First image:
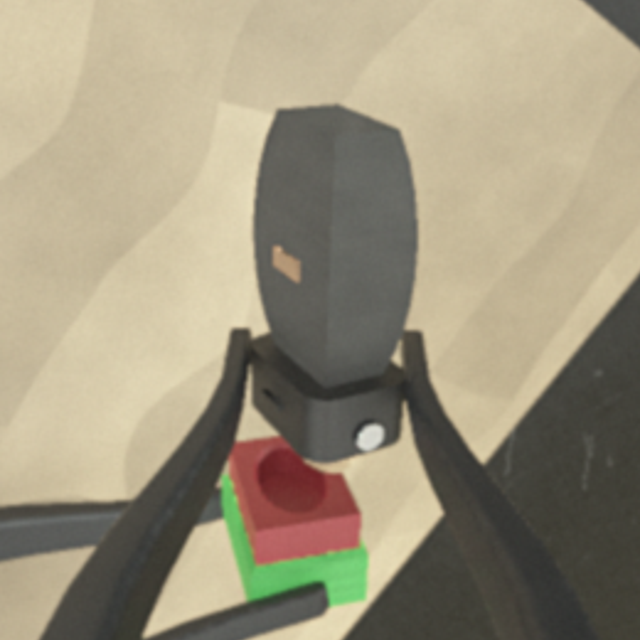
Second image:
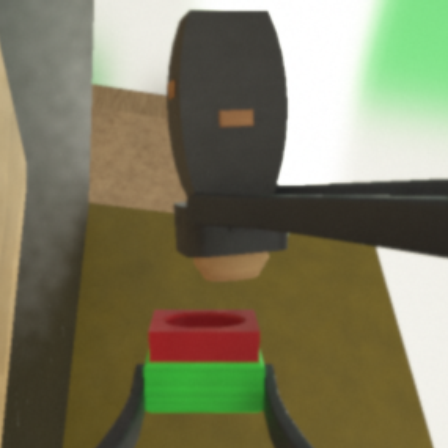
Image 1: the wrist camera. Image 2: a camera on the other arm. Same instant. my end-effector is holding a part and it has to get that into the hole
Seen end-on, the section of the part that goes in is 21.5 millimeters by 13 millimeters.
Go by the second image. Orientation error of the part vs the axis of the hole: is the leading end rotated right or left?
Right

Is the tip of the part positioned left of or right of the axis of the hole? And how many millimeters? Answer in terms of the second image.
Right, 7.8 mm

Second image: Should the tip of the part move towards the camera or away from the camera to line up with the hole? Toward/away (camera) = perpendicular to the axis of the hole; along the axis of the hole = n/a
Towards

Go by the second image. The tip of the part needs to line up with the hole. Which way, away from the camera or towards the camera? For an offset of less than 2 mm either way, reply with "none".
Towards

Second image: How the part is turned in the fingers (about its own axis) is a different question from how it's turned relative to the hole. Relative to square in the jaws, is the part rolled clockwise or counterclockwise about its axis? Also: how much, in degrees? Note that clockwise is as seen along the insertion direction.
Counterclockwise, 30°

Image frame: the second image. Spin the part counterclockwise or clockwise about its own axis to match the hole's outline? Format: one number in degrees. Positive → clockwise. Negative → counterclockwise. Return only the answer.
14

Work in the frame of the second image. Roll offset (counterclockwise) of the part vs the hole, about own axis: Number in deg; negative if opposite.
14

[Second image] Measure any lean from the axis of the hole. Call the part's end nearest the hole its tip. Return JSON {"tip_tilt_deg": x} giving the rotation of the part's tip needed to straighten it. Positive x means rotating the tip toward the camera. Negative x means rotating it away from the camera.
{"tip_tilt_deg": -2}

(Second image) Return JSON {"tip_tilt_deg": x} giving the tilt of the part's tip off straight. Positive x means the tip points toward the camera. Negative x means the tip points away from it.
{"tip_tilt_deg": 2}
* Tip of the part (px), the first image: (322, 451)
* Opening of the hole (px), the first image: (291, 476)
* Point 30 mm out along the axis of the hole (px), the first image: (291, 352)
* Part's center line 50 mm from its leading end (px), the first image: (333, 206)
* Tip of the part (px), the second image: (232, 277)
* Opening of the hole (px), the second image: (204, 319)
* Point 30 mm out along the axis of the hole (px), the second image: (204, 210)
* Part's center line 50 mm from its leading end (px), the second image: (225, 81)
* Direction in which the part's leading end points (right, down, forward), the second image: [0.05, 0.93, 0.35]
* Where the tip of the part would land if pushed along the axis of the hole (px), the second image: (231, 315)
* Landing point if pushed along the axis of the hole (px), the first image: (321, 496)

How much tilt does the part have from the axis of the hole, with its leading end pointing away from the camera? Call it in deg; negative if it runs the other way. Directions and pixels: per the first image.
-3

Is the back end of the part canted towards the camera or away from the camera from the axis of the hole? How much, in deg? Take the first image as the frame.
Away, 3°
